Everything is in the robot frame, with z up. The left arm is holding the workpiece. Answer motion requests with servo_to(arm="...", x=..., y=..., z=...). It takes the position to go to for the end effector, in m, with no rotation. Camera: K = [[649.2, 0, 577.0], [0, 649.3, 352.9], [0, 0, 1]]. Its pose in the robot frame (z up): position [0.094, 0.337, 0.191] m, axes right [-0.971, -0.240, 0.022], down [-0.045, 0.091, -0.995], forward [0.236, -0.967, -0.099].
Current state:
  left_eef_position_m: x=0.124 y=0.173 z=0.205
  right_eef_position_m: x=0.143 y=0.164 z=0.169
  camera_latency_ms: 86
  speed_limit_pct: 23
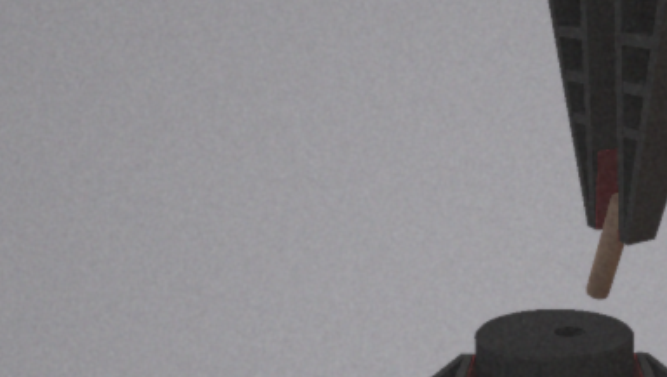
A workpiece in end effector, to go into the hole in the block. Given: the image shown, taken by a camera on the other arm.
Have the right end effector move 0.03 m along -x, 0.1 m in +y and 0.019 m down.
servo_to(arm="right", x=0.113, y=0.264, z=0.150)
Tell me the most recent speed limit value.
23%
